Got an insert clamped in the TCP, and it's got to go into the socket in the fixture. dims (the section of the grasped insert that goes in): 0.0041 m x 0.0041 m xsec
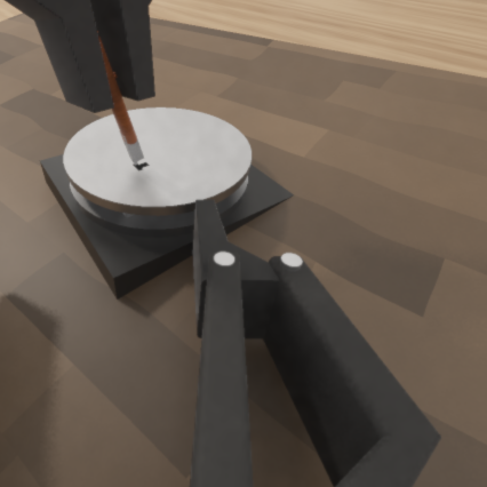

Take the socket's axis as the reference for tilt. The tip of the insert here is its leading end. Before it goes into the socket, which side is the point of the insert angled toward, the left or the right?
It's angled toward the right.
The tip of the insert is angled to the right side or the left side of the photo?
It is angled to the right side.
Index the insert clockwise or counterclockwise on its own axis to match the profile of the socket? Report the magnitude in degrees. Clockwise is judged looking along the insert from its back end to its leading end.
Hard to tell from this view: probably between 1 degree clockwise and 41 degrees counterclockwise. I'd look again from closer, or from another side.
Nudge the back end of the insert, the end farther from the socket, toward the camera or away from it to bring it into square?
Away from it
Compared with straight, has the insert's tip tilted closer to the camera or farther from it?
Farther from the camera.
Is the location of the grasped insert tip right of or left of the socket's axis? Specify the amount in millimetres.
1 mm left
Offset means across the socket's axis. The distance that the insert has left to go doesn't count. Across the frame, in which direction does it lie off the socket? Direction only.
left
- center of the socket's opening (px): [141, 165]
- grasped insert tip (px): [138, 159]
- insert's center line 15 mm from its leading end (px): [124, 123]
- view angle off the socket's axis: 57 degrees
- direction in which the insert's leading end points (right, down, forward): [0.15, 0.55, 0.82]
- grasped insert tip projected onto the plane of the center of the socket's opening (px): [138, 167]
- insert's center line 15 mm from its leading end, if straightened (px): [133, 117]
